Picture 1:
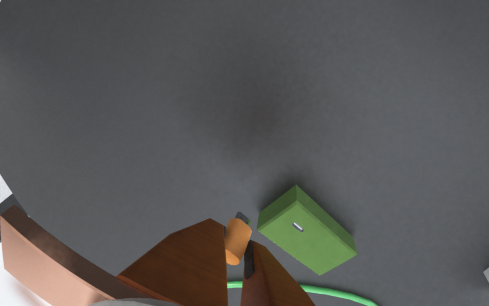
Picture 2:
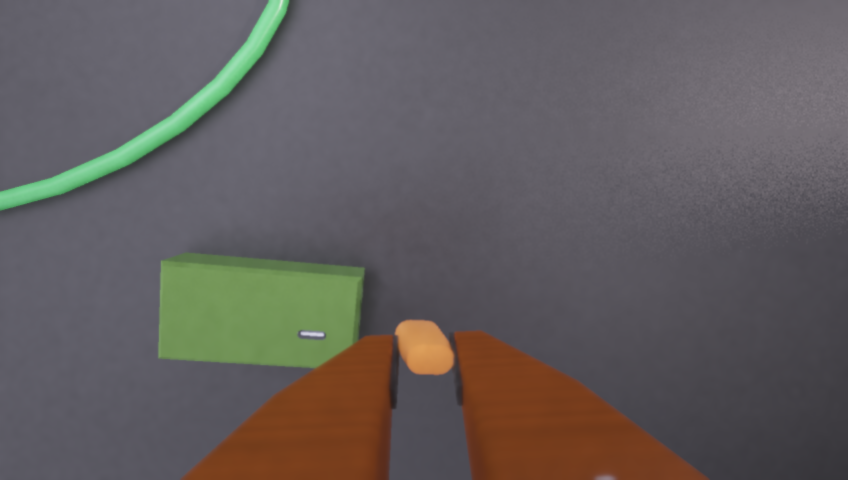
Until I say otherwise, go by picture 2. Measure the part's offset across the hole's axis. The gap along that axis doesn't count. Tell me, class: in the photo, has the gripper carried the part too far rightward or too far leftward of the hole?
It has carried it too far rightward.

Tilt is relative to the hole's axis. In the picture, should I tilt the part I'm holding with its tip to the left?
No

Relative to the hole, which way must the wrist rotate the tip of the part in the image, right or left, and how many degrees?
Right, 4.0 degrees

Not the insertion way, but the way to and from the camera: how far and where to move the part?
11.1 mm farther from the camera

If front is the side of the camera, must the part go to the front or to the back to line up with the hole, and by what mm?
To the back, 11.1 mm.

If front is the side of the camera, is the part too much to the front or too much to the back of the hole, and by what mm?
Too much to the front, 11.1 mm.

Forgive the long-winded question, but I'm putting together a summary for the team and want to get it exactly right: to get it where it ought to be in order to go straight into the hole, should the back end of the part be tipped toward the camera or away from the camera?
Away

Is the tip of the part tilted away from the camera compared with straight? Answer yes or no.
yes

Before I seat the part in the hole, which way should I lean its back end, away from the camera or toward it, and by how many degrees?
Away from the camera, by 4.0 degrees.

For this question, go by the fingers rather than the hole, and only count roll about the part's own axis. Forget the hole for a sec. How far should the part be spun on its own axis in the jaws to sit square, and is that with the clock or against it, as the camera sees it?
7.4 degrees against the clock
